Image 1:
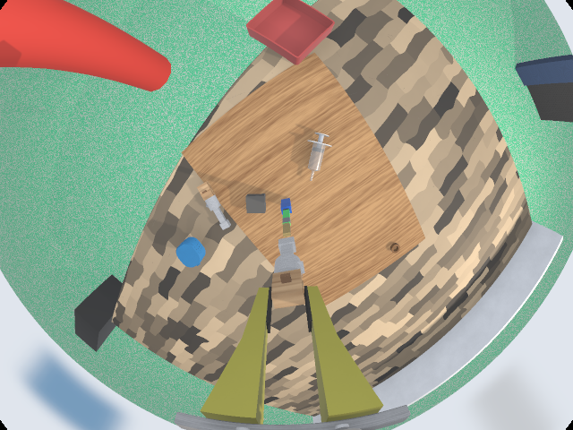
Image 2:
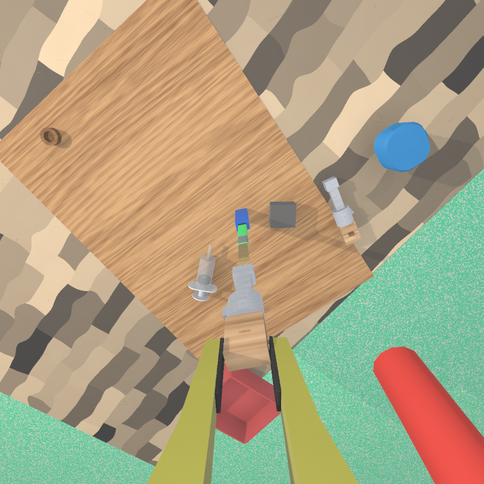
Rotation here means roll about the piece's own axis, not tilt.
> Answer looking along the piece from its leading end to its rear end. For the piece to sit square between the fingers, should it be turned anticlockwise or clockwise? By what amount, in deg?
10 degrees anticlockwise
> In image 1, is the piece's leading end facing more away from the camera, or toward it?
away
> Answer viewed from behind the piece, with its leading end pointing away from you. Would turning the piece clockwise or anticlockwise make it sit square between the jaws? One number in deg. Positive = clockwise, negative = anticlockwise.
10
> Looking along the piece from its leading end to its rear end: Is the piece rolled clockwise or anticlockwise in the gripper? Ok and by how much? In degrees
10 degrees clockwise
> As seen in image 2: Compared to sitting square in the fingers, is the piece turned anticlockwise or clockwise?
anticlockwise
